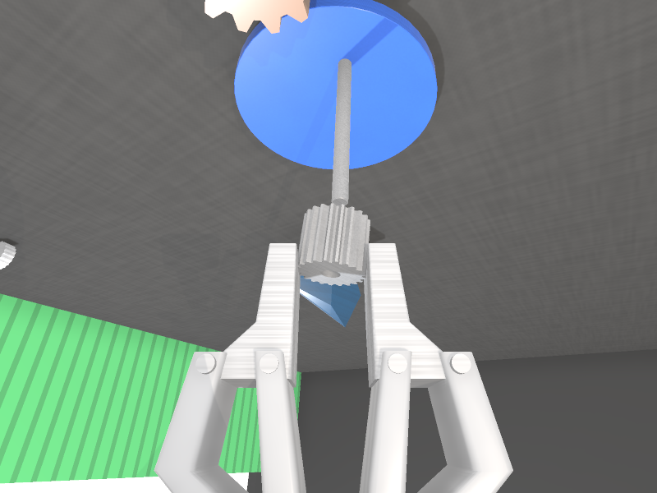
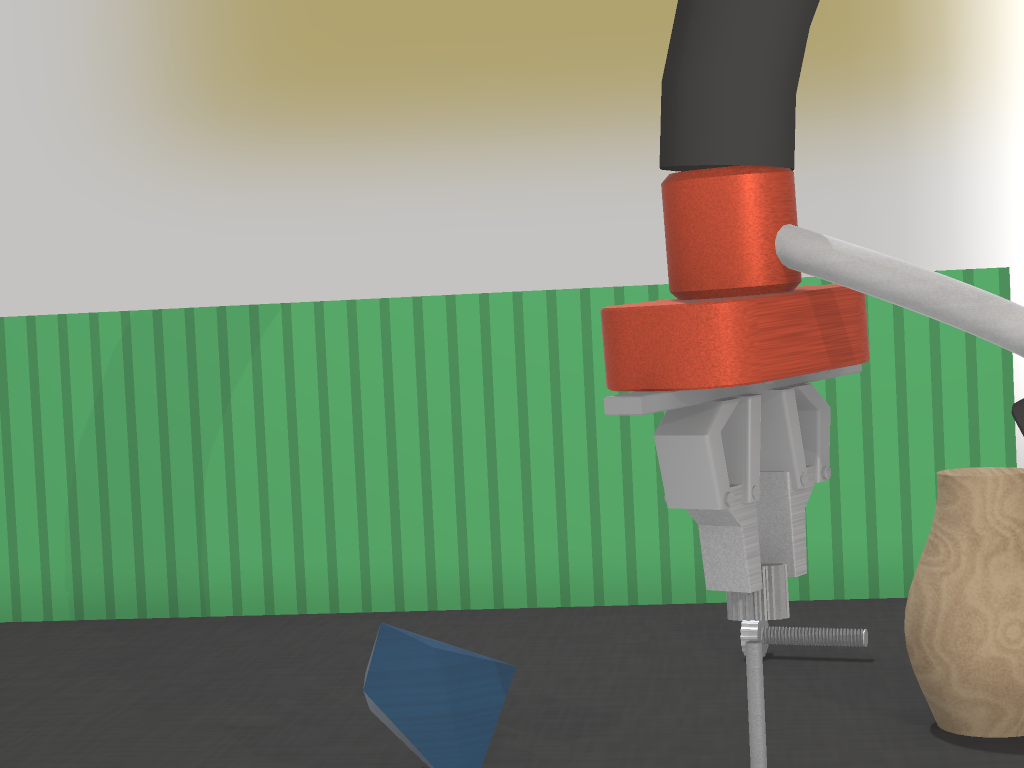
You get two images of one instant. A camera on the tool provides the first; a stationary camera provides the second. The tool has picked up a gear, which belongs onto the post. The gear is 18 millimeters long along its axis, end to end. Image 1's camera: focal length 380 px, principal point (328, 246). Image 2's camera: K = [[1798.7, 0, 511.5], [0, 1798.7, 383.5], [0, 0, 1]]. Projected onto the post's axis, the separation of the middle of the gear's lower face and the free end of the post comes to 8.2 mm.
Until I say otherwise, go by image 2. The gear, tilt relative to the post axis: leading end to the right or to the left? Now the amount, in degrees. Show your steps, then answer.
Leading end at (758, 618)
10 mm back along its center line: (757, 588)
If it were straight, that would be at (757, 589)
The difference has a component of 0.1 px to the left
At about 2.93 px/mm, that's 0.1 / 2.93 = 0.0 mm
Its rear end leans asin(0.0 / 10) = 0° that way
Answer: 0°
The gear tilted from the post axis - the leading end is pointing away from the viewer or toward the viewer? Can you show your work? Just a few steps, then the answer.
Leading end at (758, 618)
10 mm back along its center line: (757, 588)
If it were straight, that would be at (757, 589)
The difference has a component of 0.4 px away from the viewer
At about 0.46 px/mm, that's 0.4 / 0.46 = 0.9 mm
Its rear end leans asin(0.9 / 10) = 5° that way, so its leading end points toward the viewer
Answer: Toward
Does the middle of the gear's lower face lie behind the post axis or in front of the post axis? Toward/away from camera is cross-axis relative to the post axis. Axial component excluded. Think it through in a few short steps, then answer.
Image 2: leading end at (758, 618), post at (753, 641)
Image 1: leading end at (337, 220), post at (339, 202)
Let g be the gap along the axis, d the offset away from image 2's camera, and s the offset to the right in image 2
s ≈ 2.1 mm
In image 2 it looks 8.0 mm out along the axis: 0.98 g + 0.19 d = 8.0
In image 1 it looks -0.7 mm across the axis (right is positive): -0.83 d - 0.55 s = -0.7
Solving: g = 8.3 mm, d = -0.5 mm
Answer: In front
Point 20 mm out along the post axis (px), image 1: (337, 256)
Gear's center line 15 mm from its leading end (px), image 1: (331, 264)
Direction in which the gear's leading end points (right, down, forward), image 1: [0.12, -0.91, 0.40]
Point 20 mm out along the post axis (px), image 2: (751, 584)
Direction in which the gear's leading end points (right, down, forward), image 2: [0.04, 1.00, -0.05]
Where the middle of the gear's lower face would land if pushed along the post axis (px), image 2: (759, 641)
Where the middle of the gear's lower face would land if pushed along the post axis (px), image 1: (338, 199)
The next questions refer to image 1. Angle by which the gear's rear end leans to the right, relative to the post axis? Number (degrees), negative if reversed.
-4
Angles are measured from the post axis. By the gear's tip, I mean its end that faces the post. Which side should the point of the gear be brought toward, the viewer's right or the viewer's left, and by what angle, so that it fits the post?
The viewer's left, 4°
